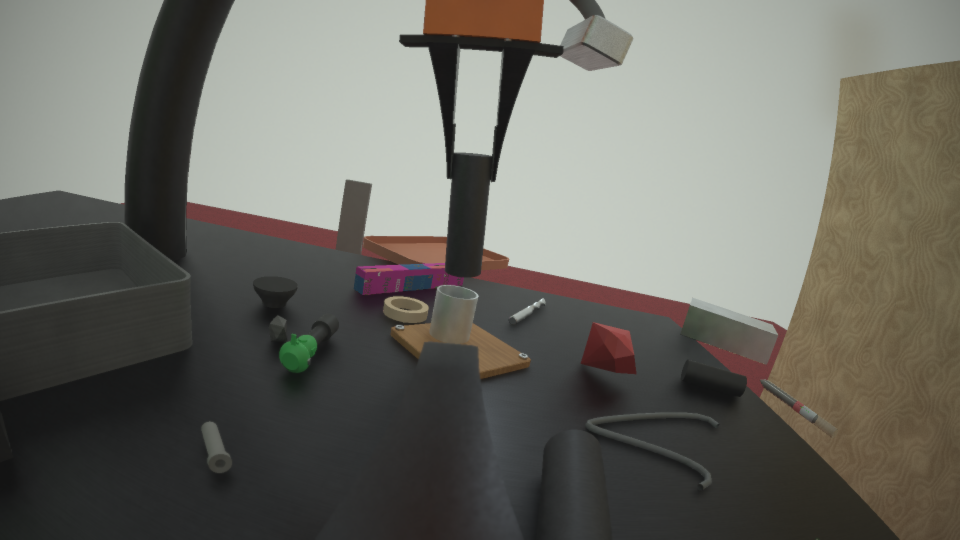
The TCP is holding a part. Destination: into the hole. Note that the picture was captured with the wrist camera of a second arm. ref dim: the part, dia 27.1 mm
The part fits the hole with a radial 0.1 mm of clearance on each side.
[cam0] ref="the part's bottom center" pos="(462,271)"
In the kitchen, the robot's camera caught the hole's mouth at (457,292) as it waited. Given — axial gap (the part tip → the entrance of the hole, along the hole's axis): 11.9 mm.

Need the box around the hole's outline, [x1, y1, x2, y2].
[439, 285, 476, 298]

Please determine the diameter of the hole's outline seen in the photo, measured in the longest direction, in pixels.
38 px

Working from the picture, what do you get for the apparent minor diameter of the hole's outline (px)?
11 px

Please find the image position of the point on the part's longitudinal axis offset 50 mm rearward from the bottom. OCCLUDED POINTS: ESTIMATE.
(468,205)

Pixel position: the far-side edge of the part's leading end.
(463,265)

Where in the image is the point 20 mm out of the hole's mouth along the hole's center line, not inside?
(463,265)

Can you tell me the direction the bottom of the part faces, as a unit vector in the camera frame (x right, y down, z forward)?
[-0.09, 0.94, 0.33]

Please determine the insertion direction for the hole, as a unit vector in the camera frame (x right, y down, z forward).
[-0.20, 0.95, 0.23]

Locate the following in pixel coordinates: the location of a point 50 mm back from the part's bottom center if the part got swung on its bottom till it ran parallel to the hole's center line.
(476,205)

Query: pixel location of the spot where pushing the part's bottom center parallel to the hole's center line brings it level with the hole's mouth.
(459,286)

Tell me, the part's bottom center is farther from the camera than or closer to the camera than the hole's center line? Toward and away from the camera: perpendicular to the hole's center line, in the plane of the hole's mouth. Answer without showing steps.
Farther

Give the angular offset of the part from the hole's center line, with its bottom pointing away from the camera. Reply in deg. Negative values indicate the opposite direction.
+6

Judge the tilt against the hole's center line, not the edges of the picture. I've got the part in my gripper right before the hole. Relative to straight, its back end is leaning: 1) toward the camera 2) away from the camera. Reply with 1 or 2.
1

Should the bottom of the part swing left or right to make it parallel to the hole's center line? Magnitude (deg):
Left, 6°

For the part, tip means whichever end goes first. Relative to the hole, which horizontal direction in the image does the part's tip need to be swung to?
Left
